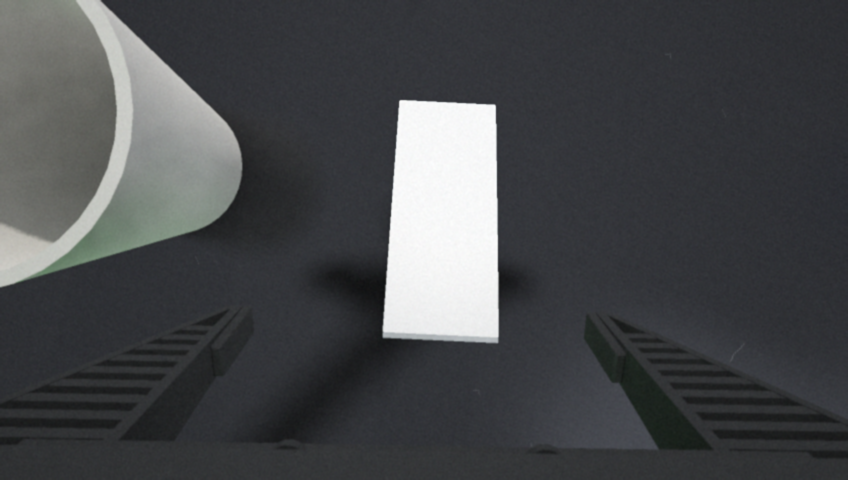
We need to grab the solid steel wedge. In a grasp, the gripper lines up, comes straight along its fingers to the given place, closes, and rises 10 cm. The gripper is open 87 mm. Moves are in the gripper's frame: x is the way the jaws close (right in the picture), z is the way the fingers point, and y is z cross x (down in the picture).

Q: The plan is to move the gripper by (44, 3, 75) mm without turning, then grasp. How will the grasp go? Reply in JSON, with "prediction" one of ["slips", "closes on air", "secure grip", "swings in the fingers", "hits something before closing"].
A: {"prediction": "hits something before closing"}

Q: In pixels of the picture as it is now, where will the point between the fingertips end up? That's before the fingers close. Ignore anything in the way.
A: (531, 250)

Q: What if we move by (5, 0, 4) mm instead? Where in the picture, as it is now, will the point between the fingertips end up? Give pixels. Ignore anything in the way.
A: (437, 315)

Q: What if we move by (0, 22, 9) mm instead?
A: (418, 376)

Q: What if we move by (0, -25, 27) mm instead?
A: (421, 207)

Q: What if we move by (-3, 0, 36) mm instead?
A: (412, 274)
